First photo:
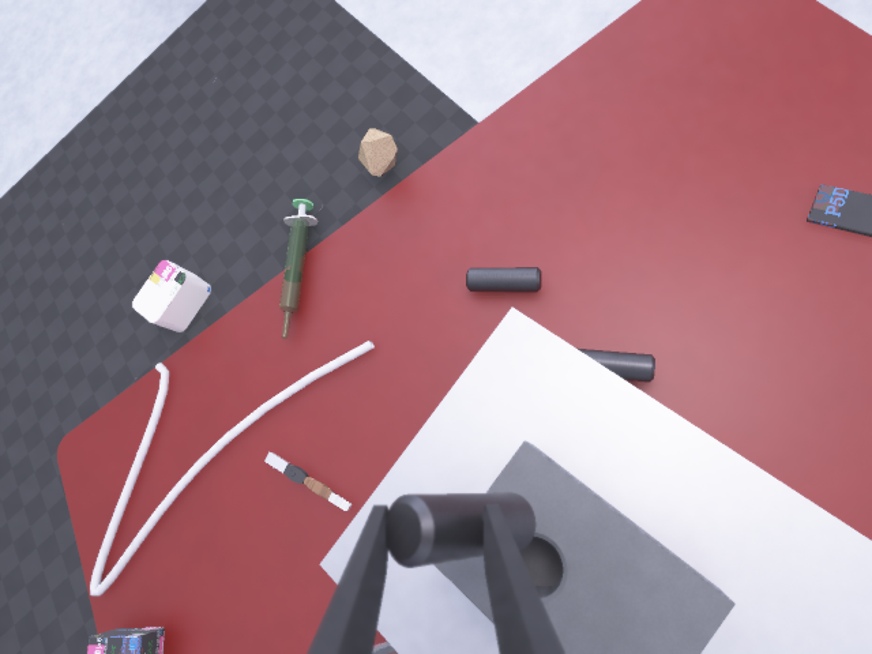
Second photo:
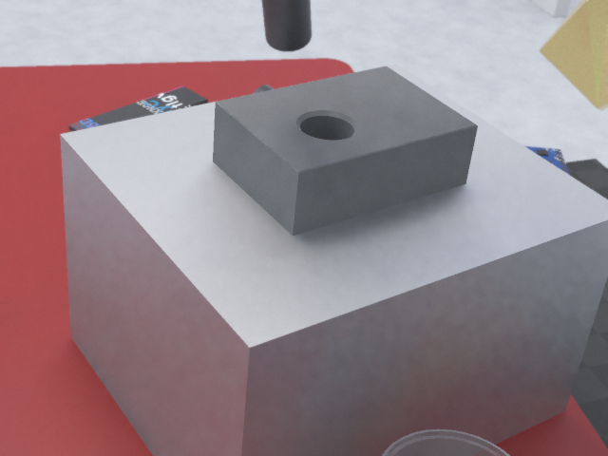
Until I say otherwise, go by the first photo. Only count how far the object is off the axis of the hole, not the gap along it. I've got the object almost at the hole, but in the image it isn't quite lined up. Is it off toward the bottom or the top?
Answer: top
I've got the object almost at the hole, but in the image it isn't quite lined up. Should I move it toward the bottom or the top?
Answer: bottom
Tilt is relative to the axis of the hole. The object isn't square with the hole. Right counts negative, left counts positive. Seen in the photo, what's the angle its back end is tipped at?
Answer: 22.9°
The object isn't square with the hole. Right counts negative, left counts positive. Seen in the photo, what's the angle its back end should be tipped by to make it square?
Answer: -22.9°
